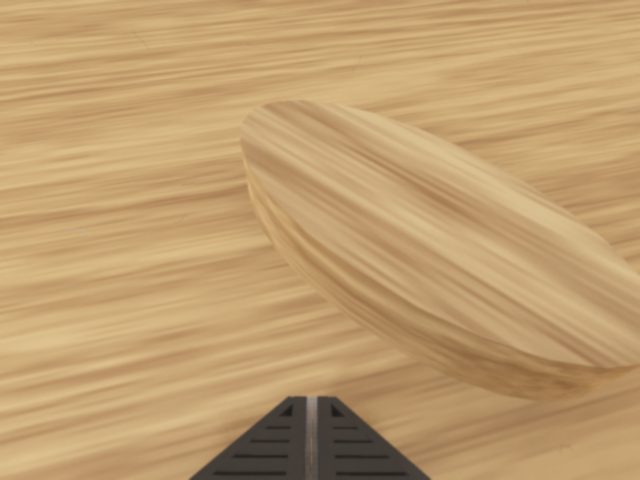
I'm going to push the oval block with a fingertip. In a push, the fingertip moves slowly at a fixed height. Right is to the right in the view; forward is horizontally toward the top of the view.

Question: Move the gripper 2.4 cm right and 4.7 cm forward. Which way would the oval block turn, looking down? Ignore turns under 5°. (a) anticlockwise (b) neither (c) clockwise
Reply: b

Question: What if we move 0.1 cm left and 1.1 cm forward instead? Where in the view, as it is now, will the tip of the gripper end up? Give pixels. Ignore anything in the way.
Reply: (307, 365)
